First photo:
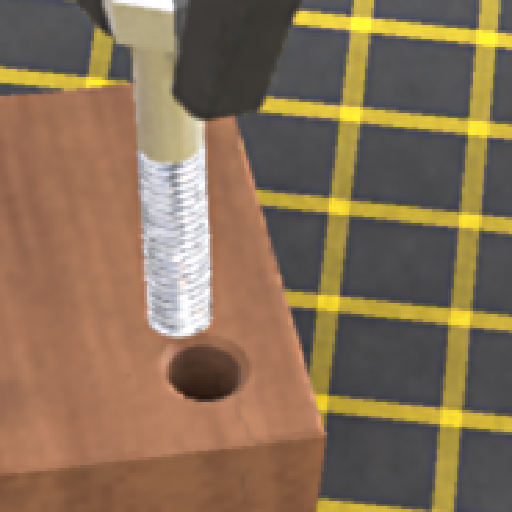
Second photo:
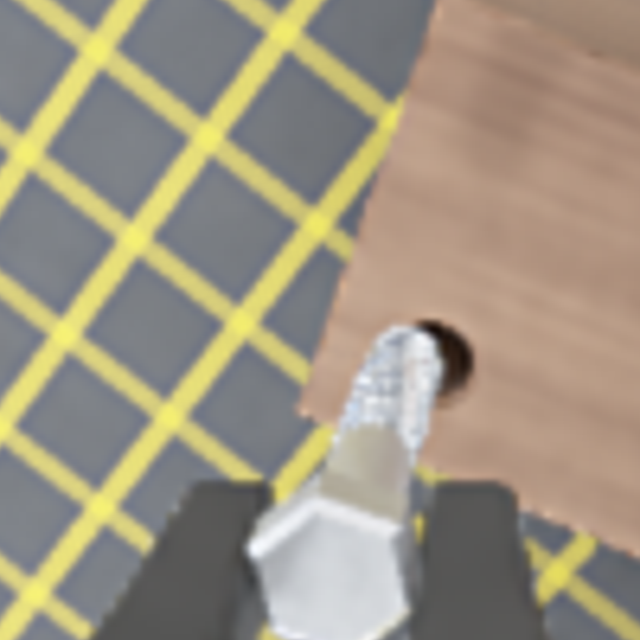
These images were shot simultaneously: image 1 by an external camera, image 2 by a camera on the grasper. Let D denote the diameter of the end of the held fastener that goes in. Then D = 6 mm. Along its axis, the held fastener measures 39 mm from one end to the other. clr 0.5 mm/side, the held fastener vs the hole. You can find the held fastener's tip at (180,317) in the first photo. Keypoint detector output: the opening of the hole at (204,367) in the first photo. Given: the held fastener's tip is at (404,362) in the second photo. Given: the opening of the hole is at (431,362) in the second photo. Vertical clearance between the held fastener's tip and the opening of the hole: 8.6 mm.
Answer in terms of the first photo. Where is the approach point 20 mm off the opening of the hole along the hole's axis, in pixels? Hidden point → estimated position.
(217,221)
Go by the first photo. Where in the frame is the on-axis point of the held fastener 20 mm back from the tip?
(170,145)
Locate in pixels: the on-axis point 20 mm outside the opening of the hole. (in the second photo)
(361,454)
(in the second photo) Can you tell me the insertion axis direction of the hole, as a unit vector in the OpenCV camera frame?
[0.16, -0.29, 0.94]
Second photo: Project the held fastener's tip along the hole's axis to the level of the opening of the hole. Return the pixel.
(432,327)
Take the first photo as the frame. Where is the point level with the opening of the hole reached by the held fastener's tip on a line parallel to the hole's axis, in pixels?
(175,378)
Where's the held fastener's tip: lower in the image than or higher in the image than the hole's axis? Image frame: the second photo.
Higher
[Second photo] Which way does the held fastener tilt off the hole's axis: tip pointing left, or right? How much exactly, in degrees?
9 degrees left
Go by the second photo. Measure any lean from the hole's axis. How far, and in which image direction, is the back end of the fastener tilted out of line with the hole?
9° to the right
